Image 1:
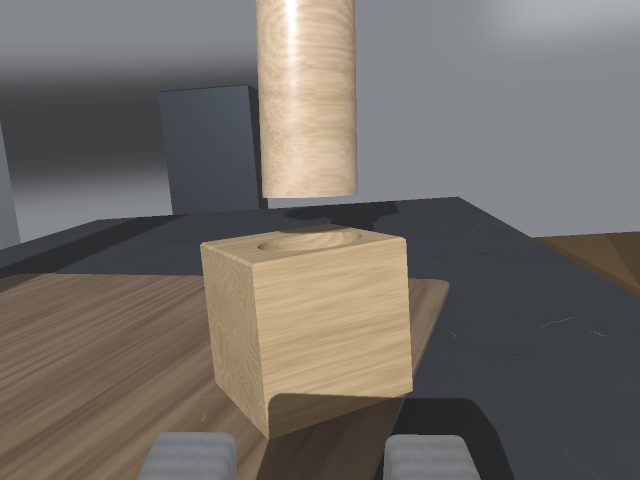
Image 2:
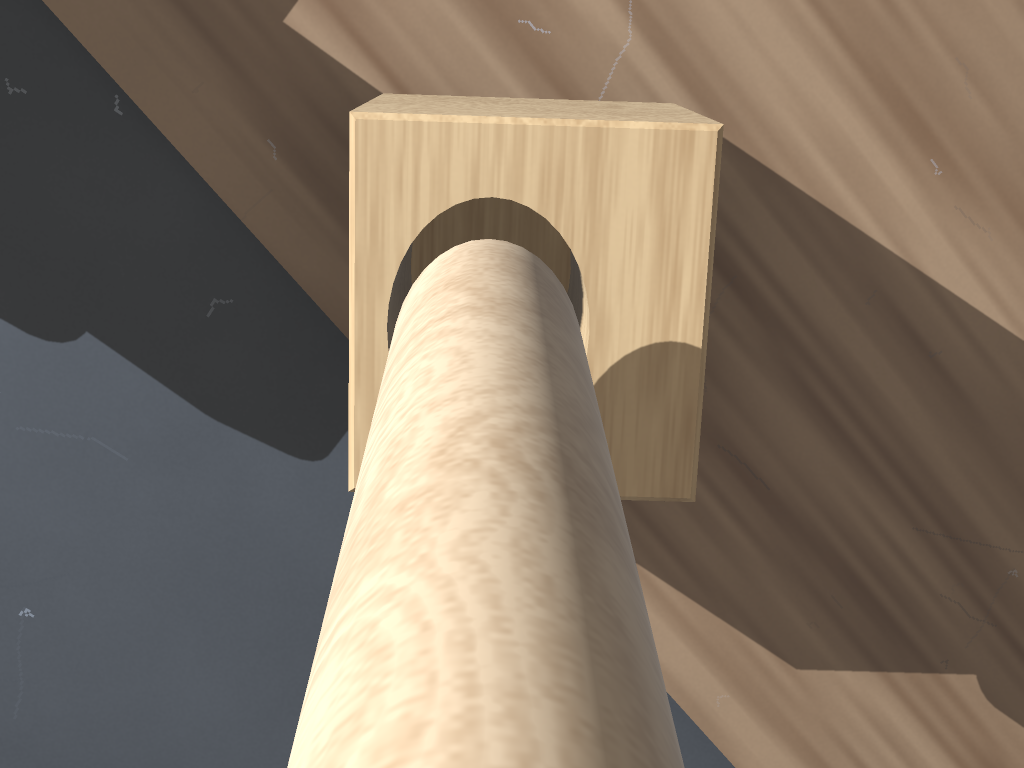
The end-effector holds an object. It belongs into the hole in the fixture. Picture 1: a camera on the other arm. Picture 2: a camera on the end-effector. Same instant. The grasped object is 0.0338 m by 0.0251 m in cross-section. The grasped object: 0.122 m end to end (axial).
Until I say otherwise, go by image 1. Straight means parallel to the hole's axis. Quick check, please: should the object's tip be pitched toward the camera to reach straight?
No
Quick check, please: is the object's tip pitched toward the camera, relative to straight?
Yes
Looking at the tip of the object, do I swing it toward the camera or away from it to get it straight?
Away
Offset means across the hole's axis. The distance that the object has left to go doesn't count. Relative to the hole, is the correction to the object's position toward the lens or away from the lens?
Toward the lens
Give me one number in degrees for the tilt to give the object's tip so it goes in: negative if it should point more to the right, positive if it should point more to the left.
-3°
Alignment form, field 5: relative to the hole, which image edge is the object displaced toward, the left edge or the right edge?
Right edge
